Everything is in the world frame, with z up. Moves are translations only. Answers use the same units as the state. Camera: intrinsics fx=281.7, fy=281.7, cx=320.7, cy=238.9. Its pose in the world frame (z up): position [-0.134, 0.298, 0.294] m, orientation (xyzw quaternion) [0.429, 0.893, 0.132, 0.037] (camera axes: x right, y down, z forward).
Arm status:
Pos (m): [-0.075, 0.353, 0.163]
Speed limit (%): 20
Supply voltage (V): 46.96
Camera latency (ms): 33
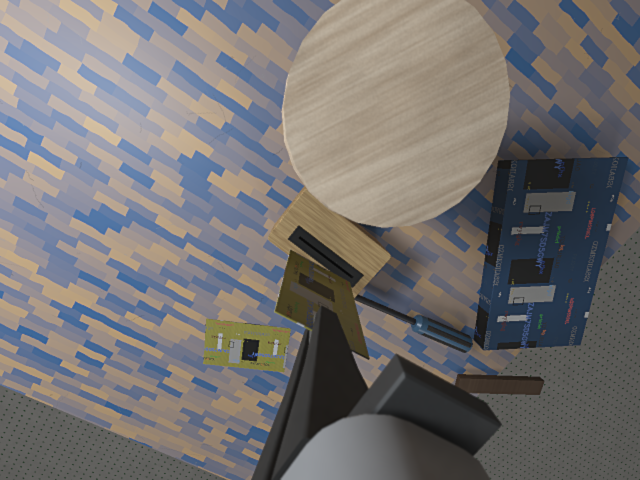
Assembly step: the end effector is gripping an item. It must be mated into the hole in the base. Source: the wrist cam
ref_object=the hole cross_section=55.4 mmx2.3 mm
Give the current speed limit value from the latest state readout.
20%
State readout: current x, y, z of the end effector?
[-0.075, 0.353, 0.163]
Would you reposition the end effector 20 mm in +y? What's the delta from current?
[0.000, 0.020, 0.000]
